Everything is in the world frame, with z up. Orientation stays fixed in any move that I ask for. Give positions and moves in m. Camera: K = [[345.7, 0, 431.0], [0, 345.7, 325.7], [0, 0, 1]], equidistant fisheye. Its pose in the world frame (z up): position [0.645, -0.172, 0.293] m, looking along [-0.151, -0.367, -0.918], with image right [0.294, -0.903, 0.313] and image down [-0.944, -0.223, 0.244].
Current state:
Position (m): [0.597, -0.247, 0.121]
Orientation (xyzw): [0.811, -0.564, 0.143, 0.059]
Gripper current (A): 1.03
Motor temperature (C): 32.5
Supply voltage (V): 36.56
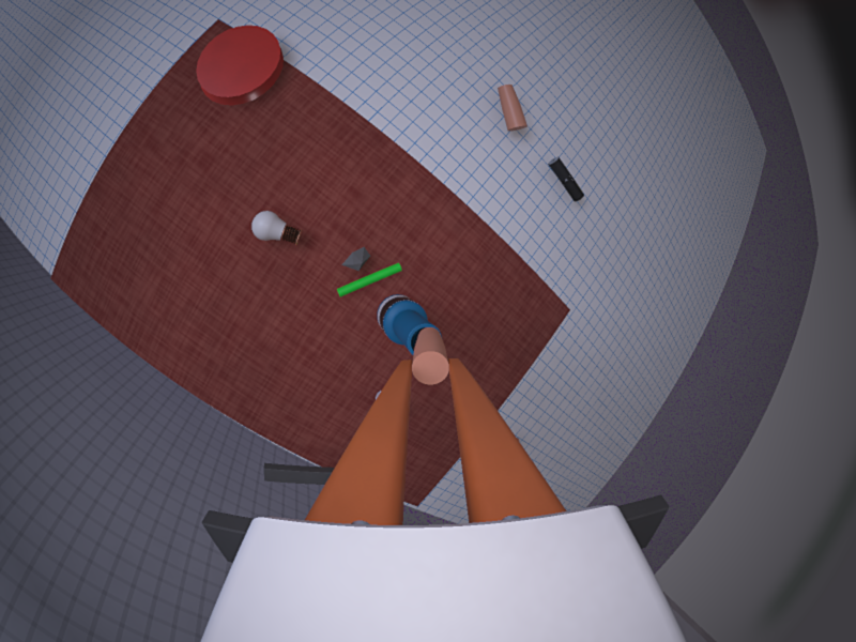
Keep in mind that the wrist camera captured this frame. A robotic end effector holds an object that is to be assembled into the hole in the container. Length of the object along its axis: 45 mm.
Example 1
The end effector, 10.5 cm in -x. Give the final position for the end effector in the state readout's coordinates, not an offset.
[0.492, -0.247, 0.121]
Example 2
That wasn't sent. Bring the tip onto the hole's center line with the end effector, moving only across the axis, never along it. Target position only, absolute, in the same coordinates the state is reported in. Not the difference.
[0.593, -0.246, 0.121]
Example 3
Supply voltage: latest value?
36.56 V
